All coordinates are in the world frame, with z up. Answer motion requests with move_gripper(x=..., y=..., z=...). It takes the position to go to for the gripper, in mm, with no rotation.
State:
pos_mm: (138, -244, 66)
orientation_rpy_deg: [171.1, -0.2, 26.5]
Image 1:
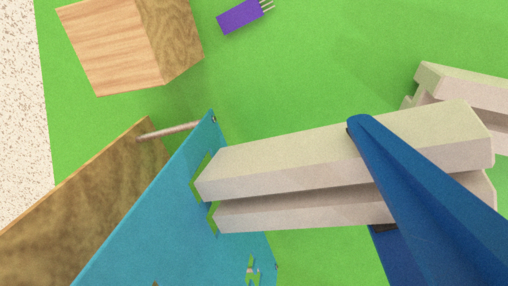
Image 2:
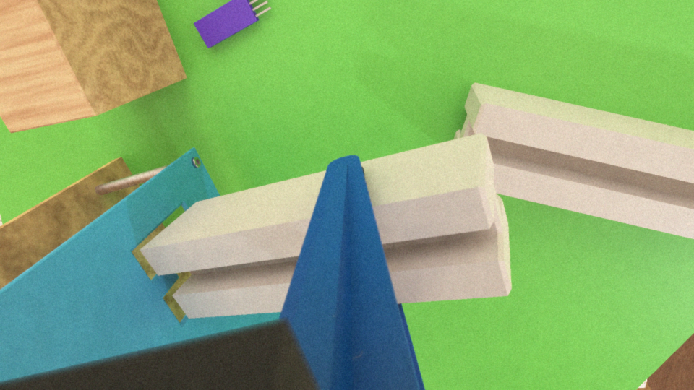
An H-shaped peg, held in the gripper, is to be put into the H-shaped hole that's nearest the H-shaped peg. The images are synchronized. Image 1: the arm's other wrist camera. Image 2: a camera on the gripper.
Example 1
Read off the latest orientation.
[171.1, -0.2, 26.5]
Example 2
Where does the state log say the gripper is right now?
(138, -244, 66)
